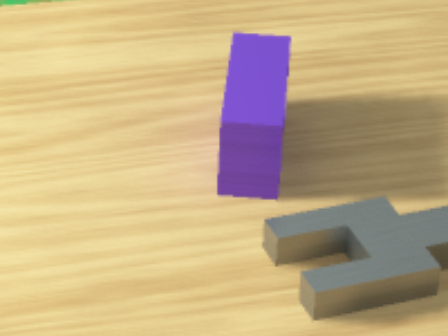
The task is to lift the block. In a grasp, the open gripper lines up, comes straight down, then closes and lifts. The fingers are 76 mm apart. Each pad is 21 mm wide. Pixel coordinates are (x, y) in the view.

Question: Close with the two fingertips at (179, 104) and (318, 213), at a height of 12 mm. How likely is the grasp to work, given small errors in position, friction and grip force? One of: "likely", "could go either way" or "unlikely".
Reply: could go either way
